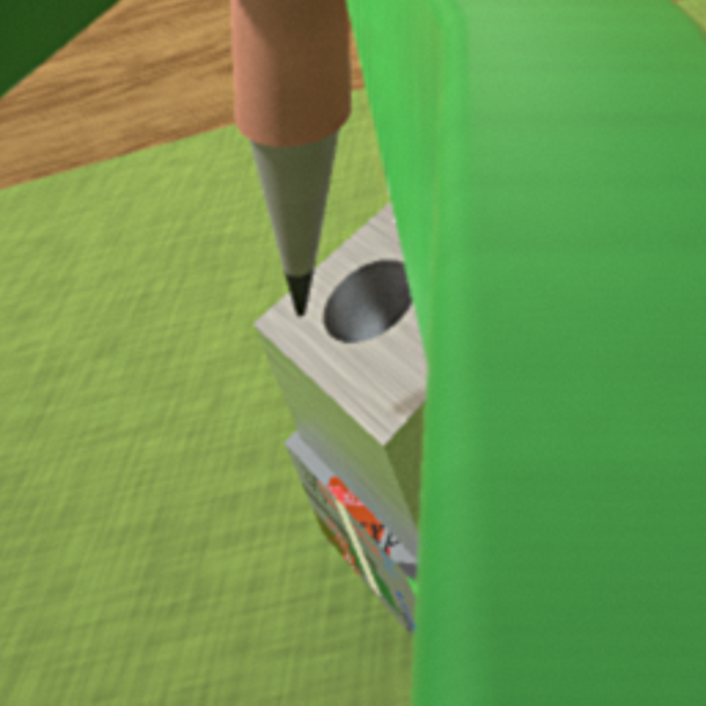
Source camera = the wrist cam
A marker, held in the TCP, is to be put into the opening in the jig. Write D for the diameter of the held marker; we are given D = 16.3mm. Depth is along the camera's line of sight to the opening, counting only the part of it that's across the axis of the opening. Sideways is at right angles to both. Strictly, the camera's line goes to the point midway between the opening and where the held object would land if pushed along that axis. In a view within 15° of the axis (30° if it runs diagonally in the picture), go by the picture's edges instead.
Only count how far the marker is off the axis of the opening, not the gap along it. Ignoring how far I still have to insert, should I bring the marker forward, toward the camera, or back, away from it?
I should bring it back.
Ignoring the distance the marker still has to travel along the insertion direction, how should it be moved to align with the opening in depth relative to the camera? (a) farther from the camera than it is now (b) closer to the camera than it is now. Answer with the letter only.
a
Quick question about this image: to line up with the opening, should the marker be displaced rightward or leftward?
It should be displaced rightward.
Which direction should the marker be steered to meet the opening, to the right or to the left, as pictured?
It should be steered to the right.
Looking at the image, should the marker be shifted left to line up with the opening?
No
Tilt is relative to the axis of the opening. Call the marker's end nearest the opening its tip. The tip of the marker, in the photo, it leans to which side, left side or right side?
left
